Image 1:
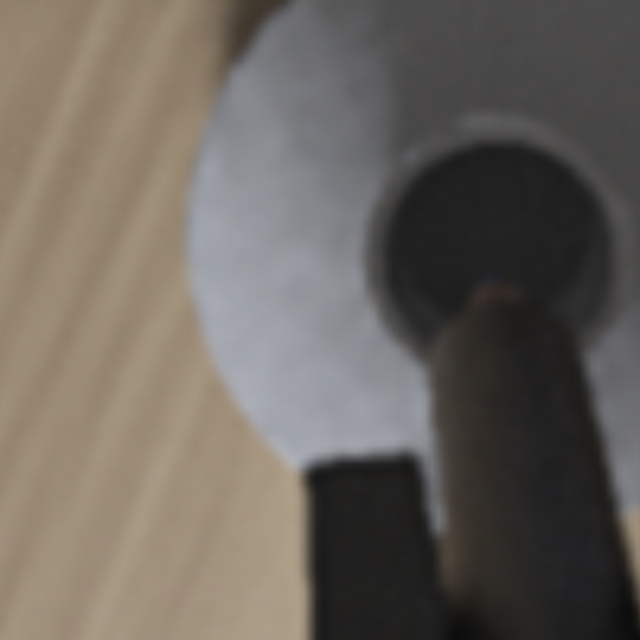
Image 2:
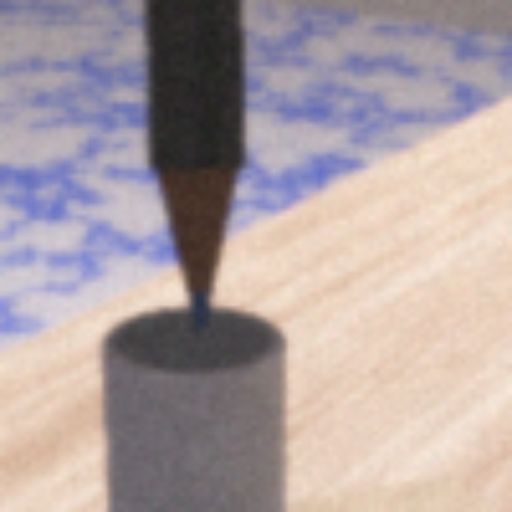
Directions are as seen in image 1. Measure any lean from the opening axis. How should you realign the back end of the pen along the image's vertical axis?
Tilt it up
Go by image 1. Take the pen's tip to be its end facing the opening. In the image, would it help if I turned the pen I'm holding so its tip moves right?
Yes
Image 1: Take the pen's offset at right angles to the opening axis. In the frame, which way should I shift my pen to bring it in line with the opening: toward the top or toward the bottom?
top
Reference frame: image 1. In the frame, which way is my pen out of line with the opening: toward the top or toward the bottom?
bottom
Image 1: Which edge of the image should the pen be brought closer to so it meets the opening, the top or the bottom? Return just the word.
top
